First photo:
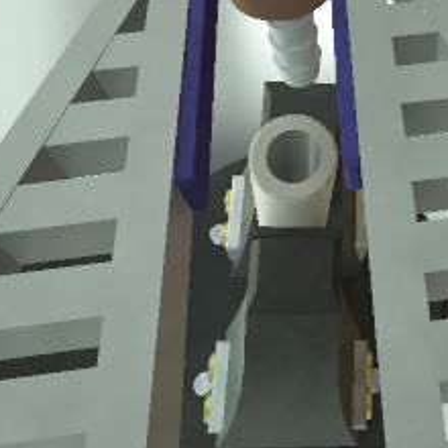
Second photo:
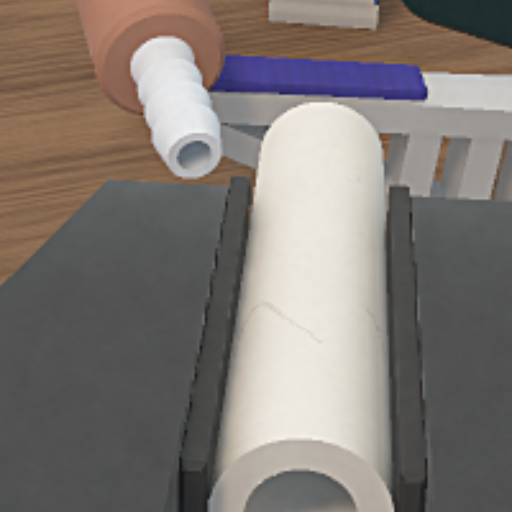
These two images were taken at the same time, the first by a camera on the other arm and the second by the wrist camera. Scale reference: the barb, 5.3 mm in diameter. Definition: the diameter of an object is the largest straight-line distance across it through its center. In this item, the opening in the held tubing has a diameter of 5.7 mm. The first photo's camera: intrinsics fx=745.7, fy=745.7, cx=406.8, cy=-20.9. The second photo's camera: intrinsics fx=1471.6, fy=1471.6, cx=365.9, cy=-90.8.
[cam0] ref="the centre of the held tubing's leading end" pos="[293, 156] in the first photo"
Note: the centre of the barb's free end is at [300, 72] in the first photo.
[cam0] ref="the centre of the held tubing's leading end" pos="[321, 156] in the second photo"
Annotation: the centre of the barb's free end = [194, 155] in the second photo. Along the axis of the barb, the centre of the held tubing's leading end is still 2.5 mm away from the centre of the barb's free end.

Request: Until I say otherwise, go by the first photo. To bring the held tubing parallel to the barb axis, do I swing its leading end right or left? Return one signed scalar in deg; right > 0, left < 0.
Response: -4

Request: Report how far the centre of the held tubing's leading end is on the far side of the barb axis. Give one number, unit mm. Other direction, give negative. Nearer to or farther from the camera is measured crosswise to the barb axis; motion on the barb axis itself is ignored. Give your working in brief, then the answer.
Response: The first photo: leading end at [293, 156], barb at [300, 72]
The second photo: leading end at [321, 156], barb at [194, 155]
Let g be the gap along the axis, d the offset away from the first photo's camera, and s the offset to the right in the first photo
s ≈ -2.5 mm
In the first photo it looks 8.3 mm out along the axis: 0.67 g - 0.75 d - 0.02 s = 8.3
In the second photo it looks 8.9 mm across the axis (right is positive): -0.86 d - 0.51 s = 8.9
Solving: g = 2.4 mm, d = -8.9 mm
=> -8.9

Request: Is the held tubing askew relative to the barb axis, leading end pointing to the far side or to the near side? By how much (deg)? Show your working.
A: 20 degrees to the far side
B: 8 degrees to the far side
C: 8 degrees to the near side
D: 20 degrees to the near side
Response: Leading end at [293, 156]
30 mm back along its center line: [292, 219]
If it were straight, that would be at [324, 289]
The difference has a component of 69.1 px to the far side
At about 6.85 px/mm, that's 69.1 / 6.85 = 10.1 mm
Its rear end leans asin(10.1 / 30) = 20° that way, so its leading end points to the near side
=> D

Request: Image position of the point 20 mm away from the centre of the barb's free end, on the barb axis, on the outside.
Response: [320, 175]

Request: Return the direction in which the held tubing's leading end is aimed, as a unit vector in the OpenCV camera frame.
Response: [0.13, -0.50, -0.86]

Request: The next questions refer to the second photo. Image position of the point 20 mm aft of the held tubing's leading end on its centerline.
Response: [313, 302]

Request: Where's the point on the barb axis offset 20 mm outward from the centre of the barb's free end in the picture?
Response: [258, 338]

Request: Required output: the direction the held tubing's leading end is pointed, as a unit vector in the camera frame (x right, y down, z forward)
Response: [0.00, -0.29, 0.96]

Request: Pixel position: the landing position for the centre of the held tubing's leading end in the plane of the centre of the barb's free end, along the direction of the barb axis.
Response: [312, 138]

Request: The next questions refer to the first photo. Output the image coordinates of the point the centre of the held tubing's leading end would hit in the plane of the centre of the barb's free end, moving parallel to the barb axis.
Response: [290, 141]

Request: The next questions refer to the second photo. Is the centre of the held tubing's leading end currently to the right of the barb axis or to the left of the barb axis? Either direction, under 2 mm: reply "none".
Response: right

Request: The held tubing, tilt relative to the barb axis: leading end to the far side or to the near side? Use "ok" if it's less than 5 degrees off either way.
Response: far side

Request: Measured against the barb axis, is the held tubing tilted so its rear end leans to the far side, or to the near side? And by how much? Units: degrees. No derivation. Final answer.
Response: 15 degrees to the near side
